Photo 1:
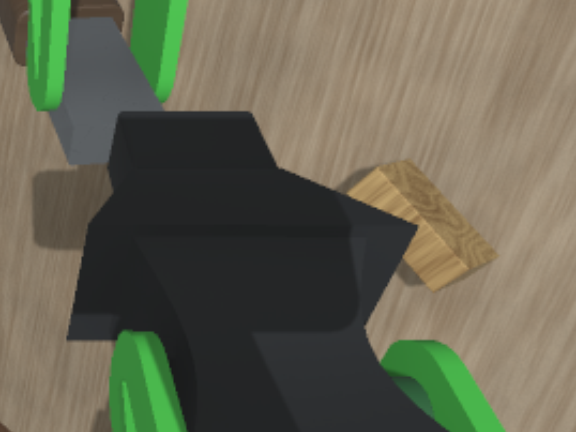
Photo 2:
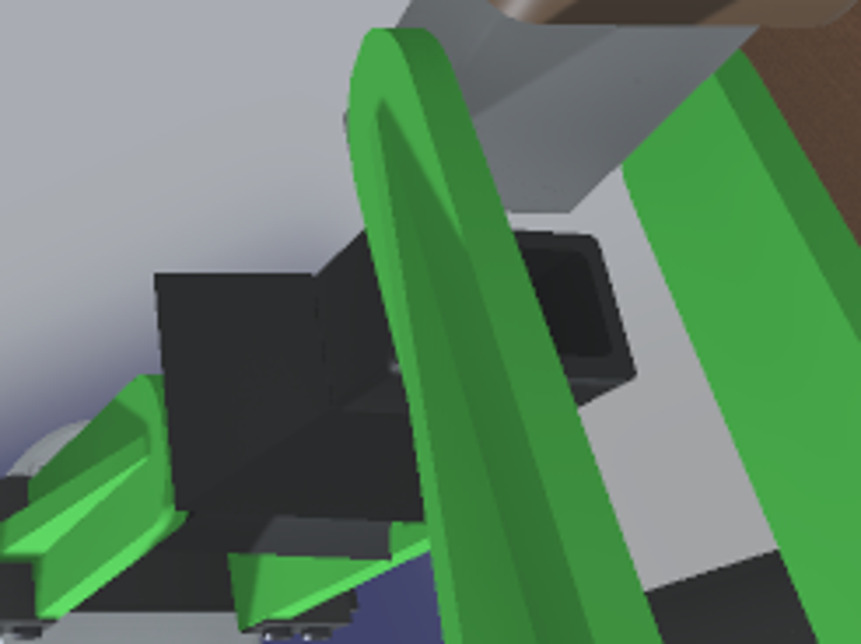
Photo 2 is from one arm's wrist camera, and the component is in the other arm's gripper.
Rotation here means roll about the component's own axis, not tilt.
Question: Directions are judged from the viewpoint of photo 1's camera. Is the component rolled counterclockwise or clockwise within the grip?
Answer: counterclockwise
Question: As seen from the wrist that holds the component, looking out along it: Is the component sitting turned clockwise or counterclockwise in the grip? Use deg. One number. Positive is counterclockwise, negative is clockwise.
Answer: 1.9
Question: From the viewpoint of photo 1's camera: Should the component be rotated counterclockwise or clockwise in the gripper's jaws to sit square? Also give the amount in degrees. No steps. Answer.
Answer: clockwise, 1.9°
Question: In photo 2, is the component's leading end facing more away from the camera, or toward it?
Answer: toward
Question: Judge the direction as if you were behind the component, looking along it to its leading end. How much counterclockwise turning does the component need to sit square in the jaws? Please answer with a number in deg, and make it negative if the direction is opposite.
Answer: -1.9
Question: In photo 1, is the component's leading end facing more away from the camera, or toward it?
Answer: away
